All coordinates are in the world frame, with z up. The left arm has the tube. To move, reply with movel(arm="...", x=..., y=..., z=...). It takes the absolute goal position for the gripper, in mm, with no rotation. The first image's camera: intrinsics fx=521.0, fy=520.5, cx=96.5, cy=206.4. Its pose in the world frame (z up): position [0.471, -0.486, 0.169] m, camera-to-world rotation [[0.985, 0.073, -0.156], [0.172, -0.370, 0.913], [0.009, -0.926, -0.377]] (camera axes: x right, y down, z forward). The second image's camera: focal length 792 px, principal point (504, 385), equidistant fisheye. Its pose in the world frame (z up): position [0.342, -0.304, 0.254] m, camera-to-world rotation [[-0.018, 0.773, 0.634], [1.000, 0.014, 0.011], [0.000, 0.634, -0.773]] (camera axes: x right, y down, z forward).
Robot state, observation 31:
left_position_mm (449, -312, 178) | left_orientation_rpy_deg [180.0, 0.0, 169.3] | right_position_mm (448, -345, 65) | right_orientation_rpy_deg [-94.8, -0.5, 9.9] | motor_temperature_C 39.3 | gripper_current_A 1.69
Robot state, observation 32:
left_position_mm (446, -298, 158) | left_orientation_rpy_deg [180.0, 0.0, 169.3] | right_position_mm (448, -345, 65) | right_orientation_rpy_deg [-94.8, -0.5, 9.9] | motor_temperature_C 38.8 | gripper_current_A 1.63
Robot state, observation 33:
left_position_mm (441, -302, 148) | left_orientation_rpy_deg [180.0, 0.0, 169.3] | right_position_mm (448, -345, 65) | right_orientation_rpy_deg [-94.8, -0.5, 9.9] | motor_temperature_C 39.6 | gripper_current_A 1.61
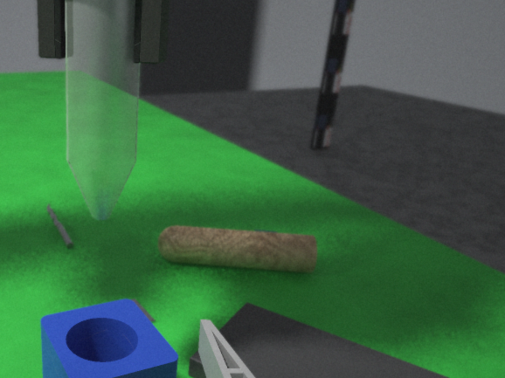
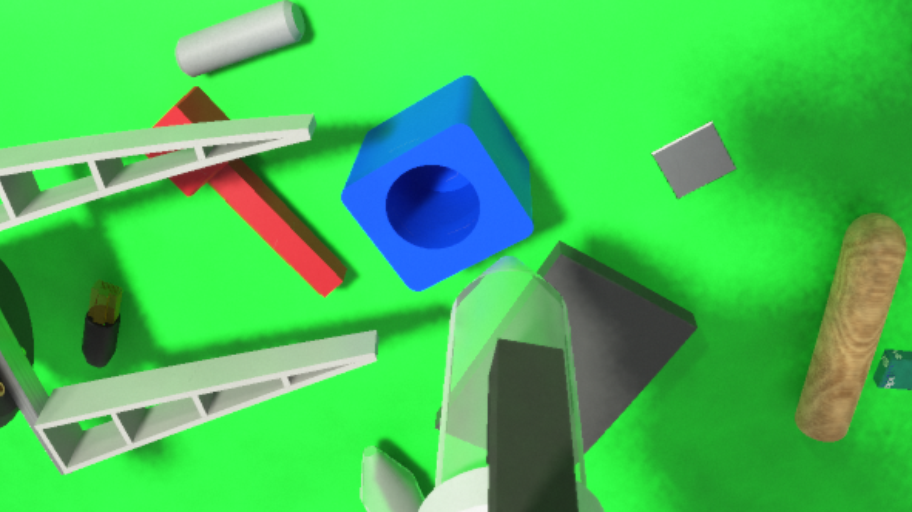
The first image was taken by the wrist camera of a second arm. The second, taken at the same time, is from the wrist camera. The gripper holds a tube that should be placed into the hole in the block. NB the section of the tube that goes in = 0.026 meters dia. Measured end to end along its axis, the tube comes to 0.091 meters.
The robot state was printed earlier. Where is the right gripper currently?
(448, -345, 65)
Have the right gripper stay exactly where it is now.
movel(arm="right", x=448, y=-345, z=65)
